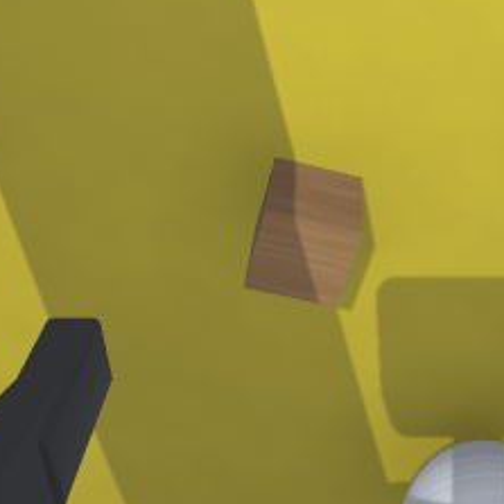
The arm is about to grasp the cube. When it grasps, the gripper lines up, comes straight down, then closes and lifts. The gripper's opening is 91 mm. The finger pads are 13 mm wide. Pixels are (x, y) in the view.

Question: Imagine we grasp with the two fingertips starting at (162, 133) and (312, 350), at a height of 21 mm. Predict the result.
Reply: It slips out as the fingers close.
